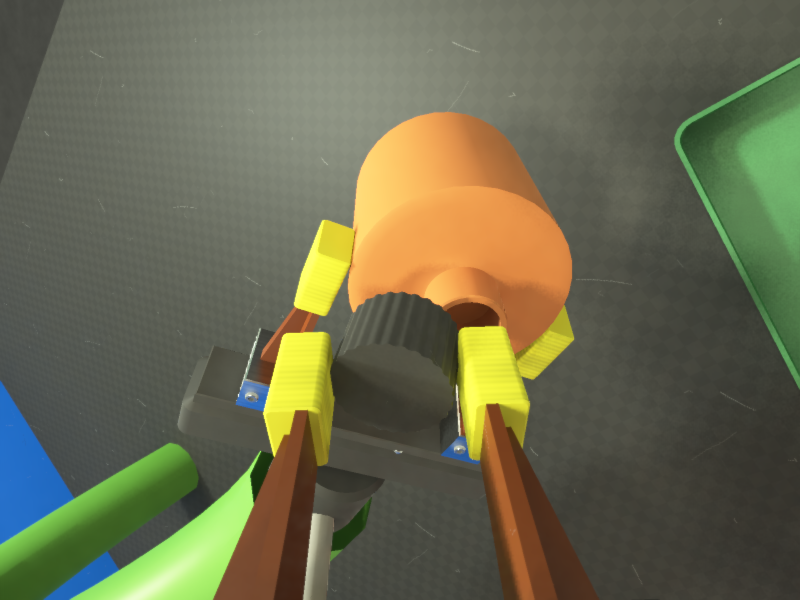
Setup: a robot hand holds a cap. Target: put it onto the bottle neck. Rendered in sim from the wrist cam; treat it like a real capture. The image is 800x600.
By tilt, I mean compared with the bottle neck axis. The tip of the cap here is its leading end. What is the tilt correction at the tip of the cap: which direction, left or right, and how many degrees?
Left, 12°
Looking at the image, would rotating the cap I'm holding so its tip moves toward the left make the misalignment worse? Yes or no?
No
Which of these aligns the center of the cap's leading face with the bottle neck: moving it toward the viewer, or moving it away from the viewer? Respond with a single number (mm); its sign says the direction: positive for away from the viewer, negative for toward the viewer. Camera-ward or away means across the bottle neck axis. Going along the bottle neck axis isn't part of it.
8.5
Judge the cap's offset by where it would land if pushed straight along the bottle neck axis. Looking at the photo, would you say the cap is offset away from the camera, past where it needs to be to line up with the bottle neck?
No
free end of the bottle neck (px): [467, 328]
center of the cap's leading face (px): [404, 337]
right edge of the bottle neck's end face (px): [506, 323]
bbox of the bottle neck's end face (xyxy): [429, 297, 506, 357]
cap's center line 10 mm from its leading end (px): [396, 366]
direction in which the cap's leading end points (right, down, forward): [0.18, -0.60, 0.78]
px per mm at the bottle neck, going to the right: 3.7
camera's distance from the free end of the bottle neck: 14.0 cm
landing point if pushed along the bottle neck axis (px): [402, 312]
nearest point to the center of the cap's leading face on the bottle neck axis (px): [473, 354]
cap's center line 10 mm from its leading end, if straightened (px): [405, 366]
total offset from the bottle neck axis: 18.5 mm
